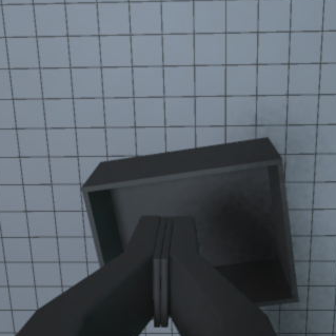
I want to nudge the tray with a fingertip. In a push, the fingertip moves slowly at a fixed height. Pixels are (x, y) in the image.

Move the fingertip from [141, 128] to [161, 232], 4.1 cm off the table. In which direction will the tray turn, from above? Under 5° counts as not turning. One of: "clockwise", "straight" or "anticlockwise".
anticlockwise
